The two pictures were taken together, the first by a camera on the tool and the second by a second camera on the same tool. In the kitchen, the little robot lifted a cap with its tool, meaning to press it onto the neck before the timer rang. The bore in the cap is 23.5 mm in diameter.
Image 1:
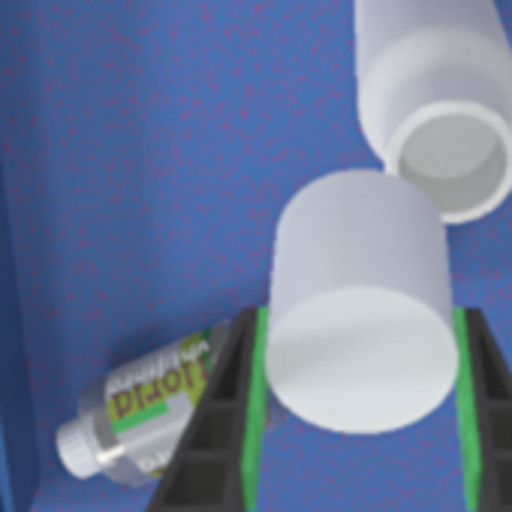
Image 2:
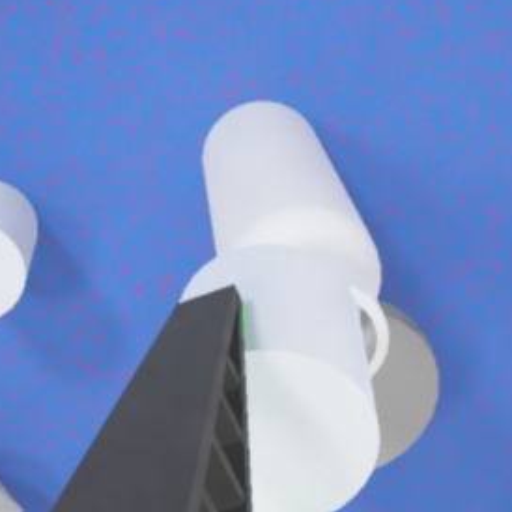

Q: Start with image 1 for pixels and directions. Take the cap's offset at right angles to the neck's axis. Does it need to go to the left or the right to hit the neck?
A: right
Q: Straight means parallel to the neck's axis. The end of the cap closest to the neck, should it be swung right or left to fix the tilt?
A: It should be swung left.
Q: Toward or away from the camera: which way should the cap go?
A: Toward the camera
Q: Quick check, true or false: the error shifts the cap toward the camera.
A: False
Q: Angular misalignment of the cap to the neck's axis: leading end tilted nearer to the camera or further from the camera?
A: Nearer
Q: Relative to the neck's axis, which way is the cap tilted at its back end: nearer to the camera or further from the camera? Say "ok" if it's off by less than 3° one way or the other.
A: Further
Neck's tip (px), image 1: (452, 164)
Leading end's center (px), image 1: (361, 241)
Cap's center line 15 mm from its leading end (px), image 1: (361, 300)
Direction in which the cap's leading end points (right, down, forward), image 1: [0.00, -0.64, 0.77]
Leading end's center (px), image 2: (267, 326)
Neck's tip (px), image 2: (323, 345)
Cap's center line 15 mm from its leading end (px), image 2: (268, 381)
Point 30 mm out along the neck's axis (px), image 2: (357, 448)
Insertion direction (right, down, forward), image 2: [-0.10, -0.46, 0.88]
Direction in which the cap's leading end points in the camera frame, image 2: [0.01, -0.48, 0.88]
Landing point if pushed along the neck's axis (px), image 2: (257, 281)
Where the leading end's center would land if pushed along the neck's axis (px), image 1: (360, 197)
